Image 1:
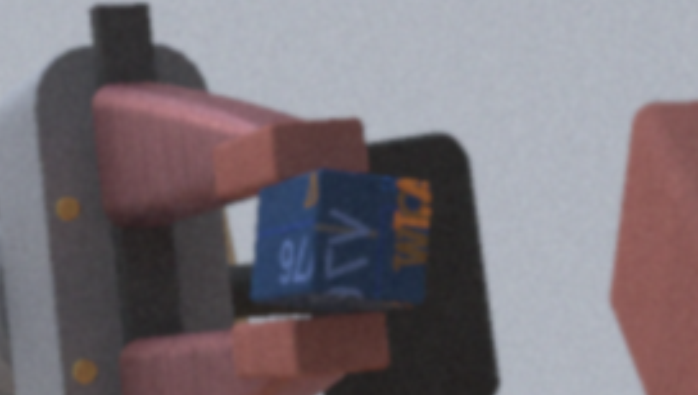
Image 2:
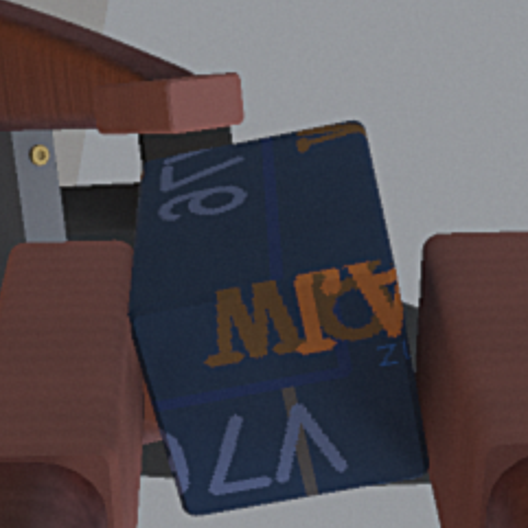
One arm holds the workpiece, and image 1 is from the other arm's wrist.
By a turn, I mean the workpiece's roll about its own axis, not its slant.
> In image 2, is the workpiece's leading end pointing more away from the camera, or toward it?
away

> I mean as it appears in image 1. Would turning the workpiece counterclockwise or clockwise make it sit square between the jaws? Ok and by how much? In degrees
counterclockwise, 11°
